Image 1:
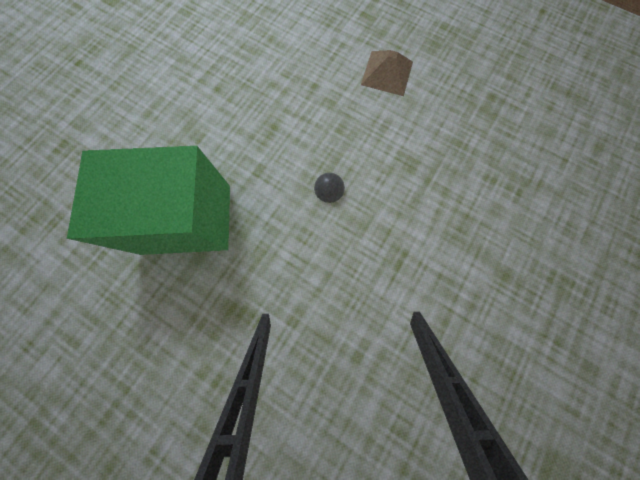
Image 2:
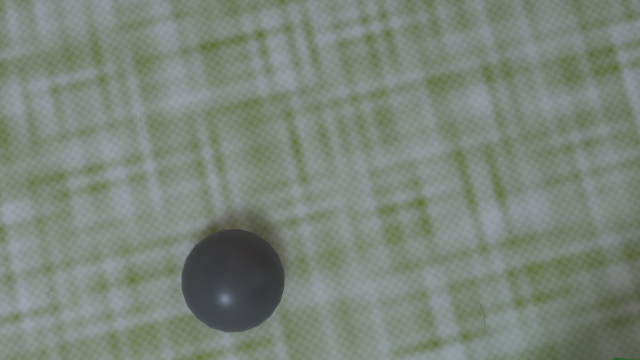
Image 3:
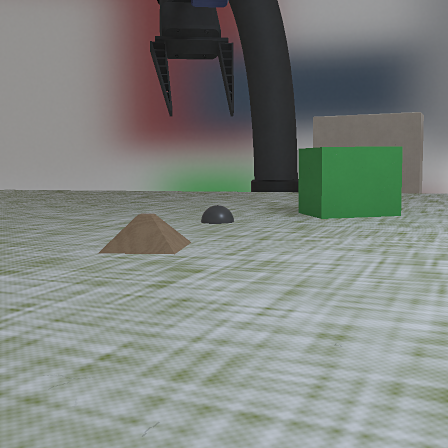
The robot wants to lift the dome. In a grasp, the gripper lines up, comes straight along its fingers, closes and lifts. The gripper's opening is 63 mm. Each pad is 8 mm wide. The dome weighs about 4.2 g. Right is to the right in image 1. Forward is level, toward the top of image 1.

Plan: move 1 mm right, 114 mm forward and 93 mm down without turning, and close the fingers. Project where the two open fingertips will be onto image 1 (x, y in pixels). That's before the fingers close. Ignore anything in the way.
(296, 180) and (364, 179)

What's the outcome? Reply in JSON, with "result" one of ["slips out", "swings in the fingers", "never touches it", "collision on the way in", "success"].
{"result": "slips out"}

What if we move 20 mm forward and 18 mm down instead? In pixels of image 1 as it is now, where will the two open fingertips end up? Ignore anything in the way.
(278, 277) and (396, 275)

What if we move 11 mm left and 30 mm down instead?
(261, 314) and (373, 312)

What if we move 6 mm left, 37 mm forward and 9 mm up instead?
(256, 233) and (399, 232)

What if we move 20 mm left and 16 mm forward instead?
(226, 284) and (364, 282)
